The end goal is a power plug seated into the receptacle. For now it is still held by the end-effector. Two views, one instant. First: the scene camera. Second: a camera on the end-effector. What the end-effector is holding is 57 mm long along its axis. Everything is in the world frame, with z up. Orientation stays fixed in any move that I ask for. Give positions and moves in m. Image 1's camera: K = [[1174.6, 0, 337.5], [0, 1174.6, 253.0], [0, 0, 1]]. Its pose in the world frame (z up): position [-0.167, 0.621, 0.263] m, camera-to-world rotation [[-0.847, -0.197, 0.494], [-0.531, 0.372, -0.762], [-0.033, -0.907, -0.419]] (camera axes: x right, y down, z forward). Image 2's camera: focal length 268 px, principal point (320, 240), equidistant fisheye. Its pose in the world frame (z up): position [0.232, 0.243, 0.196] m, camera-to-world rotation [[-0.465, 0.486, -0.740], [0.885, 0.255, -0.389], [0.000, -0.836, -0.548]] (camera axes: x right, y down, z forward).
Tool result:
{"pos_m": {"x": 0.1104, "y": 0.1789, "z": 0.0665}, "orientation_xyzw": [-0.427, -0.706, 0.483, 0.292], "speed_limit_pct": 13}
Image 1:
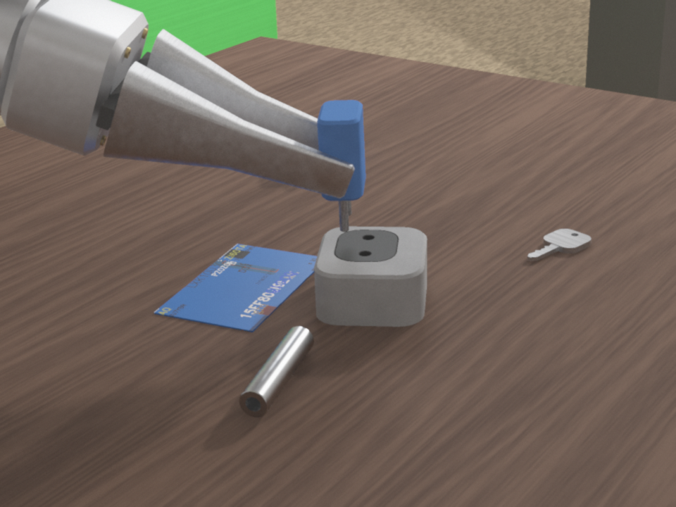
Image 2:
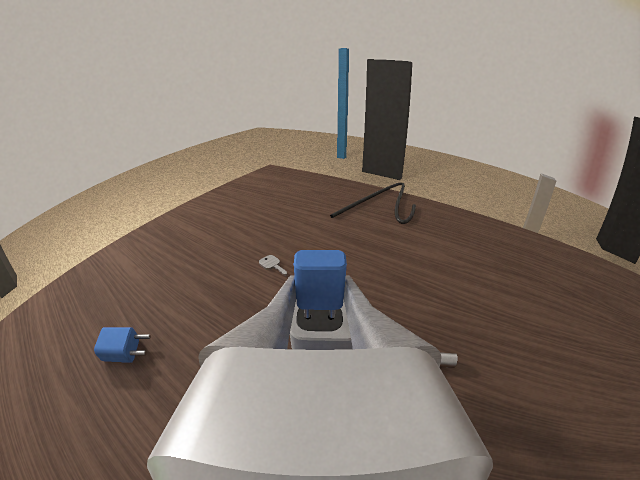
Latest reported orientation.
[-0.427, -0.706, 0.483, 0.292]
